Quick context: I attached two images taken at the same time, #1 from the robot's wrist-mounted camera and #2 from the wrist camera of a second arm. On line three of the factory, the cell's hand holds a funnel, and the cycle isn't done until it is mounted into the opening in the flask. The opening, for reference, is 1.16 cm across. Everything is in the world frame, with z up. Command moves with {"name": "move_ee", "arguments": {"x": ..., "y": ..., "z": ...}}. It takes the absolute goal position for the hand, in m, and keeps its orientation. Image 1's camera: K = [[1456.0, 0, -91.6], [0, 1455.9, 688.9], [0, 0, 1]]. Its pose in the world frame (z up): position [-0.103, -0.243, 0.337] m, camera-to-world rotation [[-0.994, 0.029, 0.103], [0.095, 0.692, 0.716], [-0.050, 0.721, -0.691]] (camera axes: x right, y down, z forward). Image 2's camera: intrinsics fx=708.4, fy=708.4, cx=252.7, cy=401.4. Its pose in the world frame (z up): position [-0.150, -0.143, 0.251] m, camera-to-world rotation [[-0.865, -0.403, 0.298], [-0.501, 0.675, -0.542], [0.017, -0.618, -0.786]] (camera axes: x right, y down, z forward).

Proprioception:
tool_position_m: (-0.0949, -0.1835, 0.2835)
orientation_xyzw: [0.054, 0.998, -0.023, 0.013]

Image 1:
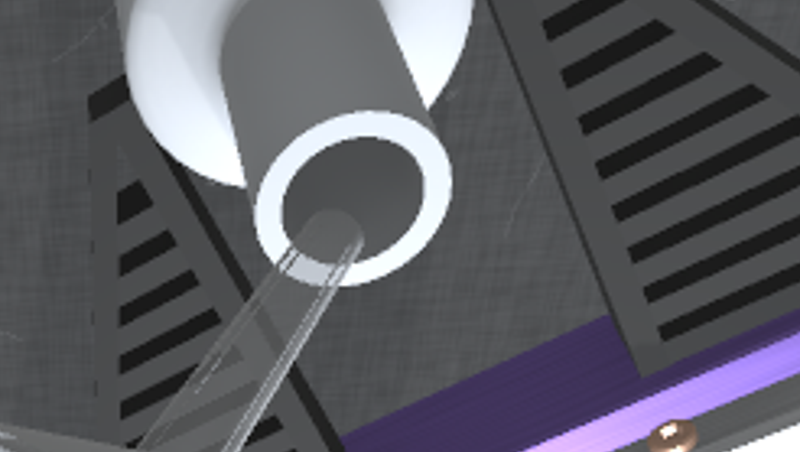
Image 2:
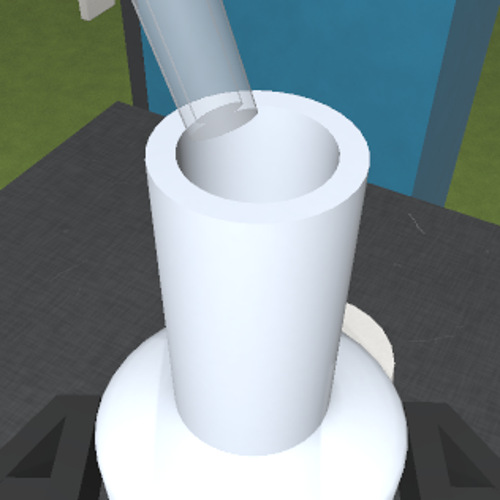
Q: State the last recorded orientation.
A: [0.054, 0.998, -0.023, 0.013]
